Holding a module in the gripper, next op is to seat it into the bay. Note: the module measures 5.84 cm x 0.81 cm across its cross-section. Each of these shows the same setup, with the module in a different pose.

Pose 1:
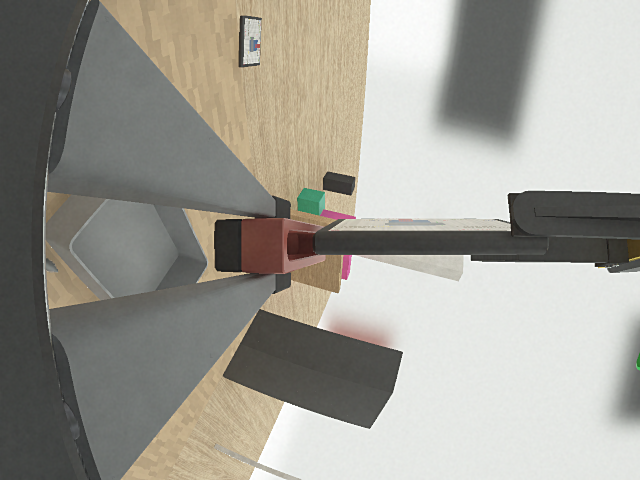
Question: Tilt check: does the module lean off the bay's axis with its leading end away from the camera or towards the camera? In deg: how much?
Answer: 0°

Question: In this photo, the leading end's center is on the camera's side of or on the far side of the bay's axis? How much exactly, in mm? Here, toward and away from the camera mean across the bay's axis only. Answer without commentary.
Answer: Far side, 9.2 mm

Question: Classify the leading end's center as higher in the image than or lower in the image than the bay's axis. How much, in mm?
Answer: Higher, 4.5 mm

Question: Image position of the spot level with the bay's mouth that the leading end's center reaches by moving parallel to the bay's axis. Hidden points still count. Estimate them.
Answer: [314, 233]

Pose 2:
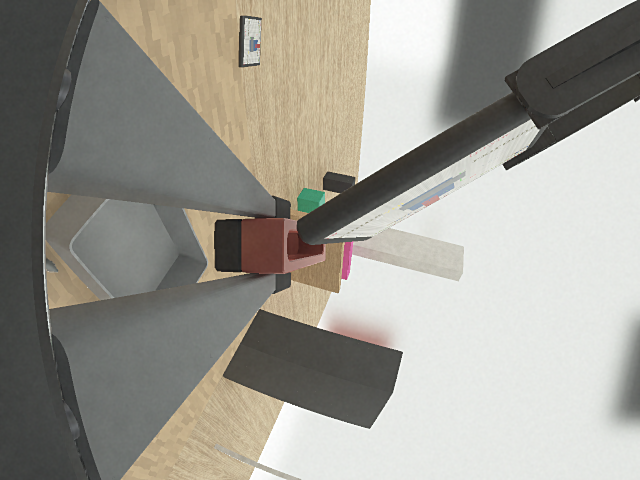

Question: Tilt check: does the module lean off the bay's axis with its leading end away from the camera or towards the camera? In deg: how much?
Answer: Away, 14°

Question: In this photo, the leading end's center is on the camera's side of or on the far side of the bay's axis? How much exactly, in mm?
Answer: Camera's side, 11.7 mm

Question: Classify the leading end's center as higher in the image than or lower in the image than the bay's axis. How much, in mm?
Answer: Higher, 4.1 mm

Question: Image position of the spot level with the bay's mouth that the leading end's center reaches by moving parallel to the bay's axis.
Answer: [302, 233]
